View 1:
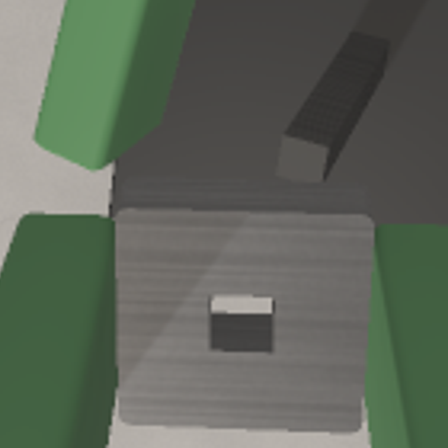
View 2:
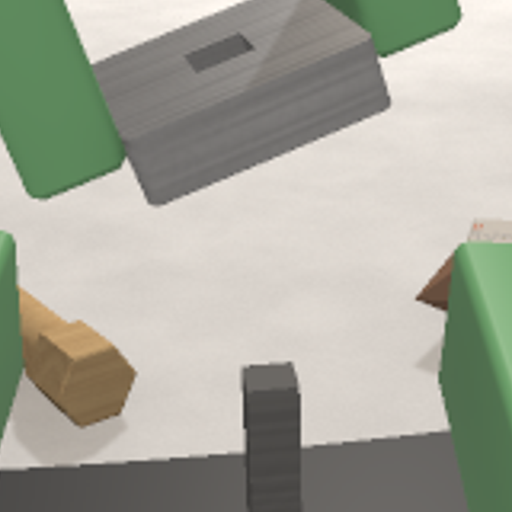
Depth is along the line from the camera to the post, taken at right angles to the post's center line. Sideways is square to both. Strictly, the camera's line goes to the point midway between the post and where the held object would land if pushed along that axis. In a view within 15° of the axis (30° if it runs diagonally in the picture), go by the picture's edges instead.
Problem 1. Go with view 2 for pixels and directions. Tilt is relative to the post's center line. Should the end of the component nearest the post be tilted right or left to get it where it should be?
left

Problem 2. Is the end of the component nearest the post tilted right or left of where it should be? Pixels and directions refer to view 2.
right

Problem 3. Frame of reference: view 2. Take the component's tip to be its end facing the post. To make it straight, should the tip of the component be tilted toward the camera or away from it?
The tip should be tilted 6.9° toward the camera.

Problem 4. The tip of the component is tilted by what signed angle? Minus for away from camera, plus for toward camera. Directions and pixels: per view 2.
-6.9°

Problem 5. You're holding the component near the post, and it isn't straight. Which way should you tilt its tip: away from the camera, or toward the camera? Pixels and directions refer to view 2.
toward

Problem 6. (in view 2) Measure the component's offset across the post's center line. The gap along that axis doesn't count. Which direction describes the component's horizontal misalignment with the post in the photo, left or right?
Left

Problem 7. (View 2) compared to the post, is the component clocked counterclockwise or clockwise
counterclockwise

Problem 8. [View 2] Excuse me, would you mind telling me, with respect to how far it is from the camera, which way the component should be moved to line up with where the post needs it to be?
Farther from the camera
